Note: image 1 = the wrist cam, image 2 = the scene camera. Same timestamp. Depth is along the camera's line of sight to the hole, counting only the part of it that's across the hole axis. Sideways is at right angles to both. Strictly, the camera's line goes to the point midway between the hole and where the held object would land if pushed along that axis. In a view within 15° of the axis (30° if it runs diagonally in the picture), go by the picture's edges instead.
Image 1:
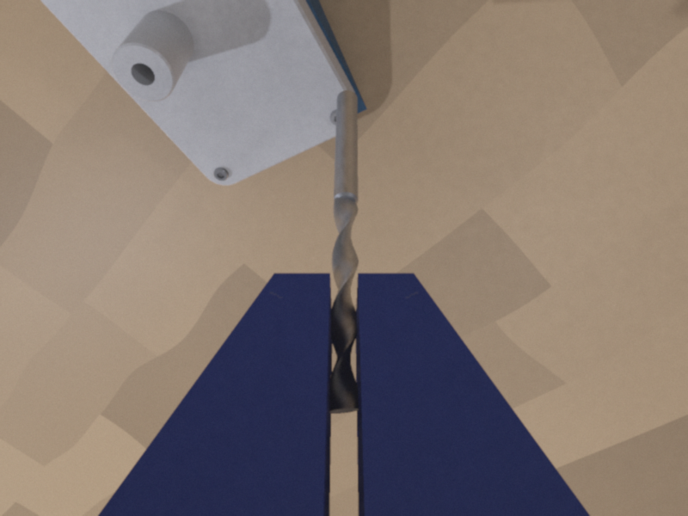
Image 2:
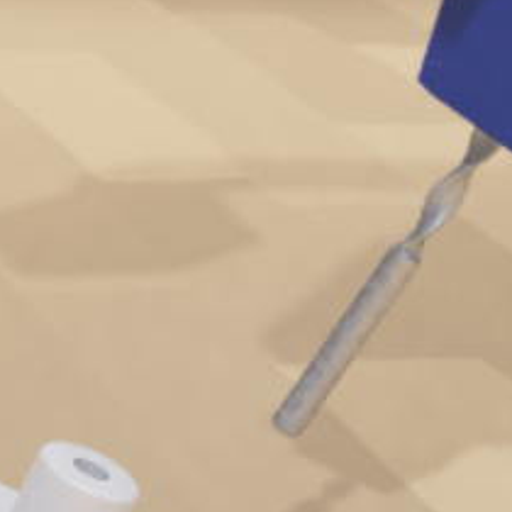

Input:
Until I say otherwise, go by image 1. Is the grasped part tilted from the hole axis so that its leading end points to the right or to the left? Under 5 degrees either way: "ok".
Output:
ok
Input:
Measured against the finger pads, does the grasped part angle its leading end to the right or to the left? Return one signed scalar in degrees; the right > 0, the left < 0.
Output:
1
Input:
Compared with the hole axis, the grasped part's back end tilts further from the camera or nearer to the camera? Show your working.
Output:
Leading end at [347, 97]
50 mm back along its center line: [344, 309]
If it were straight, that would be at [348, 281]
The difference has a component of 33.4 px further from the camera
At about 4.95 px/mm, that's 33.4 / 4.95 = 6.7 mm
Its back end leans asin(6.7 / 50) = 8° that way, so its leading end points nearer to the camera
So: Further
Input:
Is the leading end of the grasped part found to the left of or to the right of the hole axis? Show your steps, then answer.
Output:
Leading end at [347, 97], hole at [143, 74]
Gap along the axis ≈ 2.9 mm
Pushed straight in, it lands at [347, 91]
Its miss has a component of 200.5 px to the right
Scale that way ≈ 4.98 px/mm
Offset = 200.5 / 4.98 = 40.3 mm
So: Right
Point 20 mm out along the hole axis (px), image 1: [108, 125]
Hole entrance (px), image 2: [91, 469]
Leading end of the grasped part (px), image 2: [284, 428]
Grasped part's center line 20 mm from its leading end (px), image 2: [369, 306]
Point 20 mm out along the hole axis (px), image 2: [165, 320]
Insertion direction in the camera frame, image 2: [-0.43, 0.89, 0.15]
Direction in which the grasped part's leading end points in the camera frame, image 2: [-0.54, 0.81, 0.22]
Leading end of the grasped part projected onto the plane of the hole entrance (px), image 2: [275, 447]
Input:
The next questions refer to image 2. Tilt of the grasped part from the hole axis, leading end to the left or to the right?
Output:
Left
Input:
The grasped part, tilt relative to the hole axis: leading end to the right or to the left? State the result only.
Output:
Left
